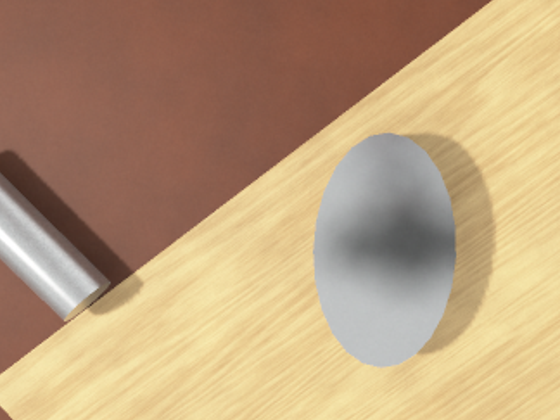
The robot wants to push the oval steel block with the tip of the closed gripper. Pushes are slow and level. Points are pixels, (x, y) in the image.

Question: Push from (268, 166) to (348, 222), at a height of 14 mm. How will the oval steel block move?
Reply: It slides along with almost no turn.
